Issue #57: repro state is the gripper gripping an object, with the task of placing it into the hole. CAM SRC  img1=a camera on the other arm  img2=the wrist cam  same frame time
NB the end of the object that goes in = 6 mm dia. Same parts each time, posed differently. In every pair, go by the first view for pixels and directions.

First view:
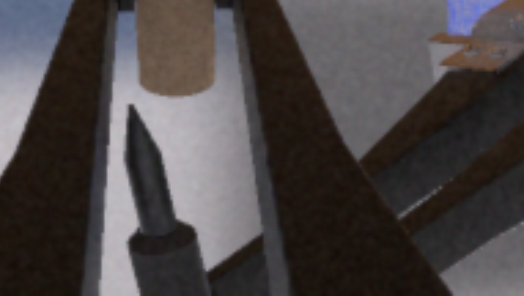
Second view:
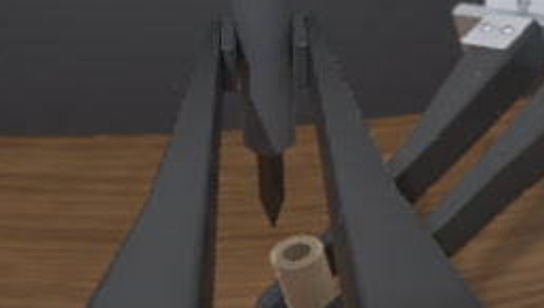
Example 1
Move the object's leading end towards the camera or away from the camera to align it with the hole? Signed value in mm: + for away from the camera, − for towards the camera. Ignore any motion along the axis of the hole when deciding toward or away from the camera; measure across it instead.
0.5
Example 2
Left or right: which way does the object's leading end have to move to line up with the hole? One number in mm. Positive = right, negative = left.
7.2

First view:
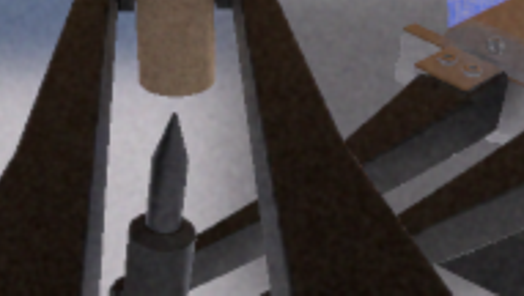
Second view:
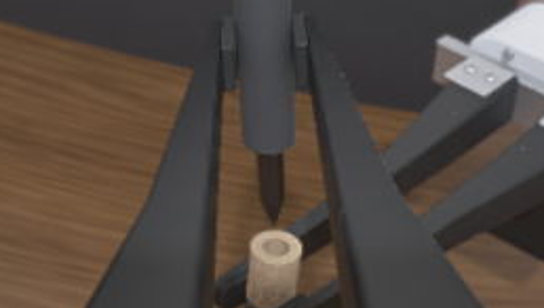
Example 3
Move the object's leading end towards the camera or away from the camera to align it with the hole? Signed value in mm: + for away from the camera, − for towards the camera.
-1.1
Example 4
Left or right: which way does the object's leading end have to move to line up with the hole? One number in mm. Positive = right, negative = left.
0.5

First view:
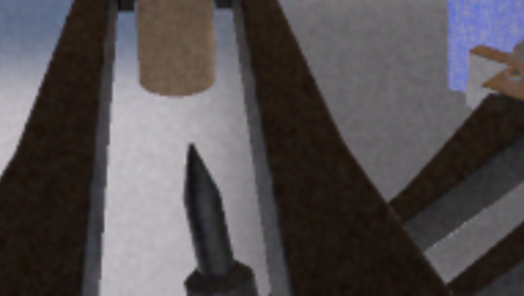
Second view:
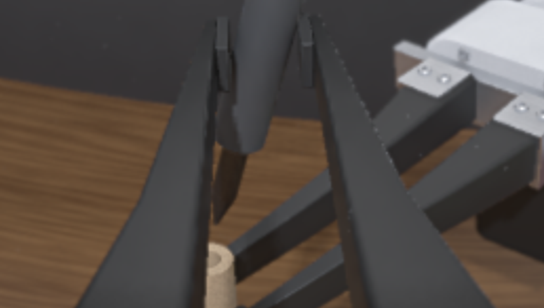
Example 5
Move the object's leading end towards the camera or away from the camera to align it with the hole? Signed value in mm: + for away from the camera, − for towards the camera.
2.0
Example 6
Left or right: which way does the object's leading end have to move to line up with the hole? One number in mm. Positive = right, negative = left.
-1.7

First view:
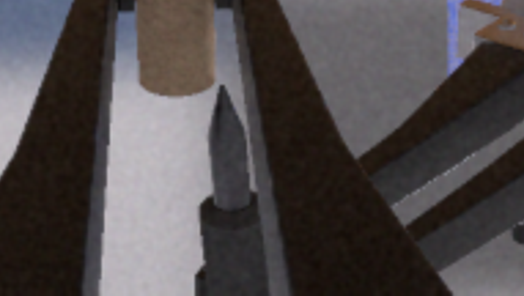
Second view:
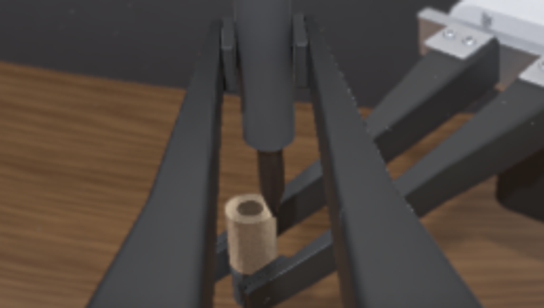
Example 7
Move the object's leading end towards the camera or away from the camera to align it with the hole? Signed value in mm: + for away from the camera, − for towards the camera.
1.3
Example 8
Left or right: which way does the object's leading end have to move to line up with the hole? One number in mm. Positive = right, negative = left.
-6.7
